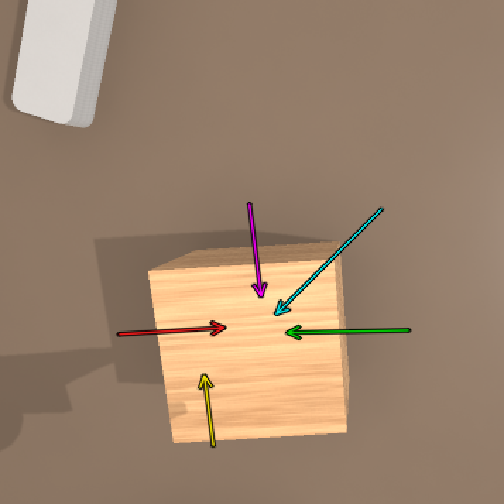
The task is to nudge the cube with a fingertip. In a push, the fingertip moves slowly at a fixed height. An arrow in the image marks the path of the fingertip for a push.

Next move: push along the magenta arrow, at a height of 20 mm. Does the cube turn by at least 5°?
No.
